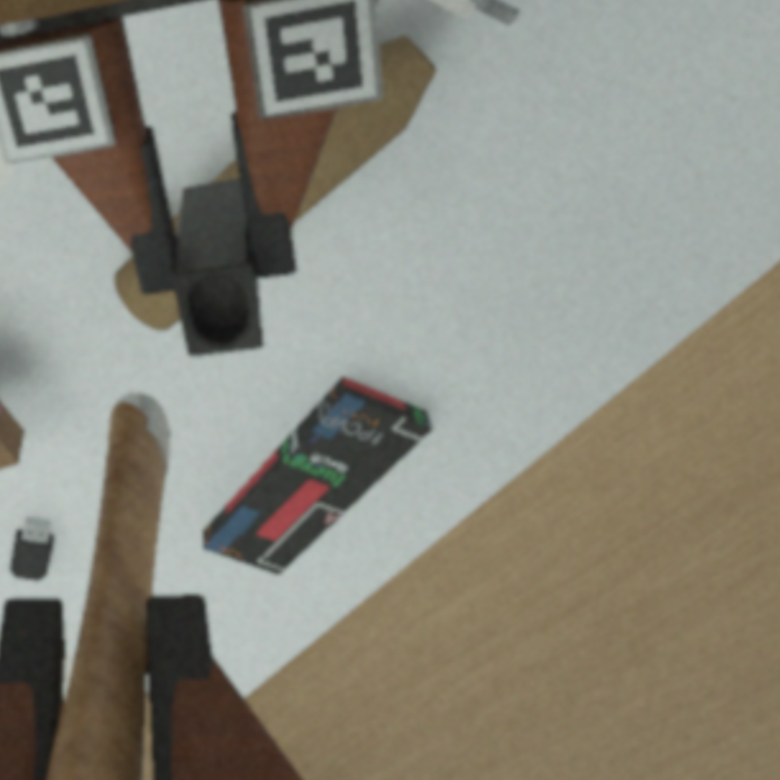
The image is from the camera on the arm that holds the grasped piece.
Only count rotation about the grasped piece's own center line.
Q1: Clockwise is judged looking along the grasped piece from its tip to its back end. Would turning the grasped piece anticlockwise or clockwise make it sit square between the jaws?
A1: Anticlockwise
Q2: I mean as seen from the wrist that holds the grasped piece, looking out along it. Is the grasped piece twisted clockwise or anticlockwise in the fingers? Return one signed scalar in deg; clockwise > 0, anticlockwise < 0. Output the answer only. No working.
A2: -18.7
